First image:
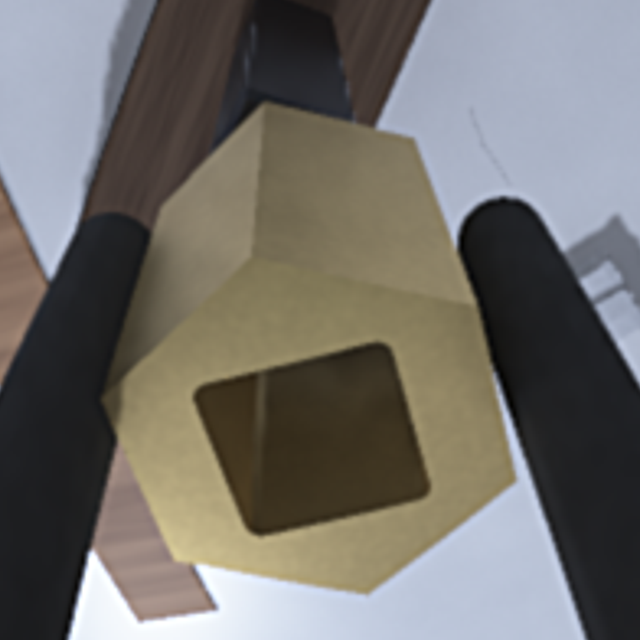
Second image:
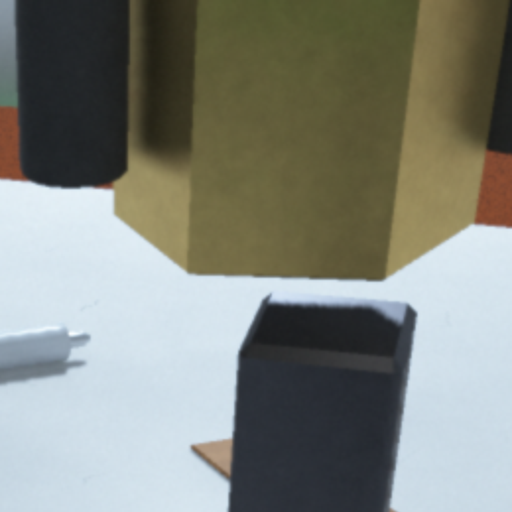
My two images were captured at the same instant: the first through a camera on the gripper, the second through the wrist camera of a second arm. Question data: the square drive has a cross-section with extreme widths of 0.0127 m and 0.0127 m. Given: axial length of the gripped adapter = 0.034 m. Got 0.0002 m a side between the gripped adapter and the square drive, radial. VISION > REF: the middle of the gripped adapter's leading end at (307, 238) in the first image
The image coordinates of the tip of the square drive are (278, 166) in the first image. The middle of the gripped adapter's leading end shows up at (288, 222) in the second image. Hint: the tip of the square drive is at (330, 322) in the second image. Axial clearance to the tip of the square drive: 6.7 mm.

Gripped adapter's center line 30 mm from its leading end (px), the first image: (313, 410)
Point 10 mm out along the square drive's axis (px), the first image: (277, 202)
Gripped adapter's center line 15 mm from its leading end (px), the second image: (304, 27)
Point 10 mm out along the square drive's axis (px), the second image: (343, 200)
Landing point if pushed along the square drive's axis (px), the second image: (281, 300)
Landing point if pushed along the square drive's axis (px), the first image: (306, 212)

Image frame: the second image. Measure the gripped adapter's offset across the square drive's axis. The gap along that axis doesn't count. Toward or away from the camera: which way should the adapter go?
Toward the camera

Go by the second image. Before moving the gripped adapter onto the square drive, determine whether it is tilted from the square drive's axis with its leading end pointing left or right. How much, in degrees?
0°

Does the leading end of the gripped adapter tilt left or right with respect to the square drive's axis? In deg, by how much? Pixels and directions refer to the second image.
0°

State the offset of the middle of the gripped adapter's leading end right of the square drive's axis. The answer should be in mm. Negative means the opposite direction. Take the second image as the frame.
-4.0

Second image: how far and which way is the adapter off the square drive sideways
4.0 mm left

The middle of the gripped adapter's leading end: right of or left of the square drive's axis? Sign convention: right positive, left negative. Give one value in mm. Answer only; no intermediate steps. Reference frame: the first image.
2.8

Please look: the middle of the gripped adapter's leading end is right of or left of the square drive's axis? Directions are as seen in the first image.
Right
